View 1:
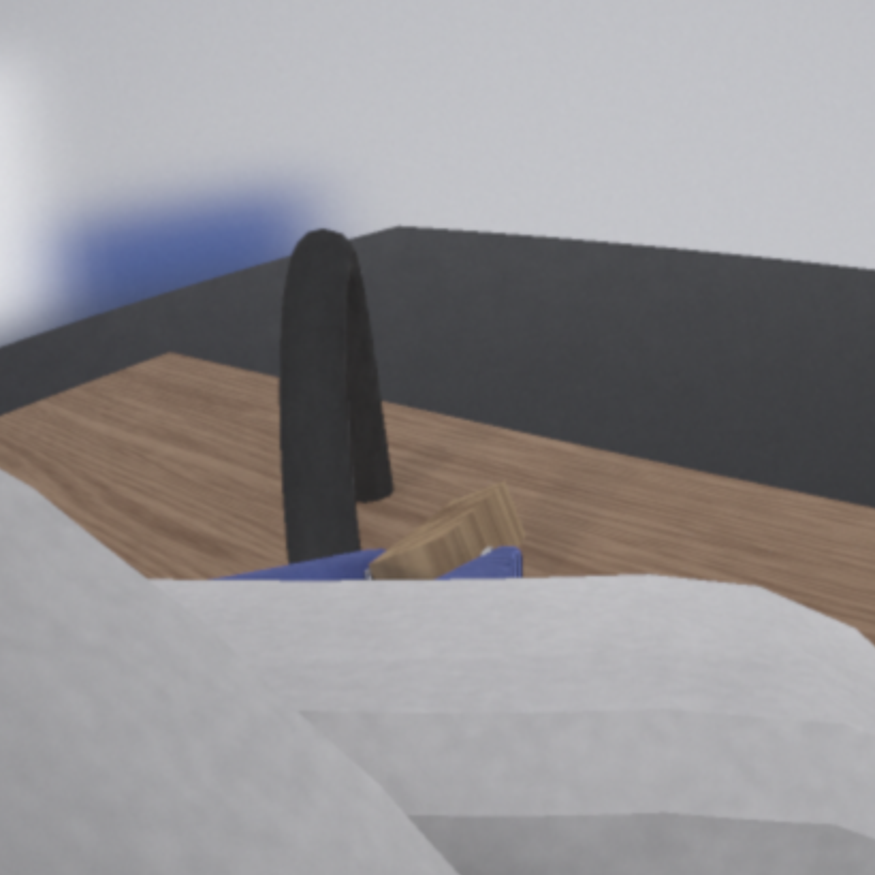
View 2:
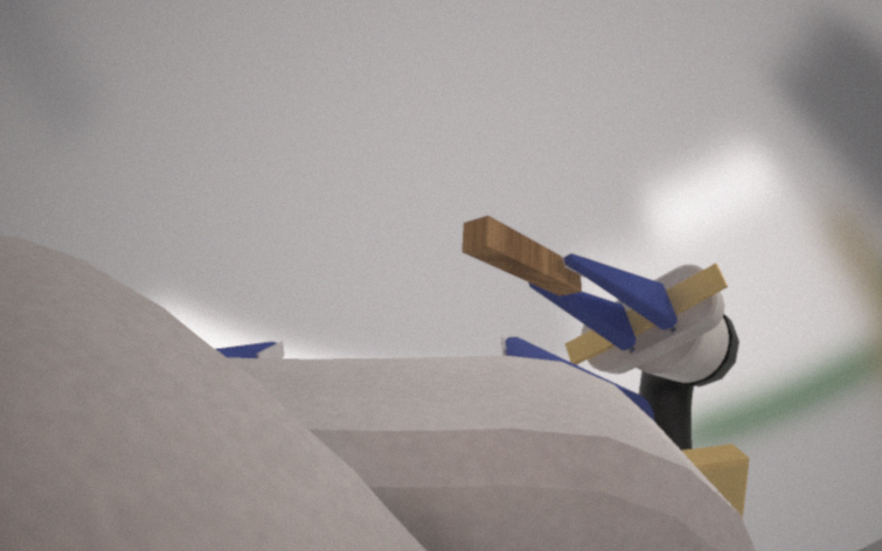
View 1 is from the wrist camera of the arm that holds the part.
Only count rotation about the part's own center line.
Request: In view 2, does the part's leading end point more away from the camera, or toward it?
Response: toward
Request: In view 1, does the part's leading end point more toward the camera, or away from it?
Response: away
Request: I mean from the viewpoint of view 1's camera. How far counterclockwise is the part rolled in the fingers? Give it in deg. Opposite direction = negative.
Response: 19
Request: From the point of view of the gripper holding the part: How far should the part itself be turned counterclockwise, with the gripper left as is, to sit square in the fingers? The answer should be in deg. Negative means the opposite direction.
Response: -19
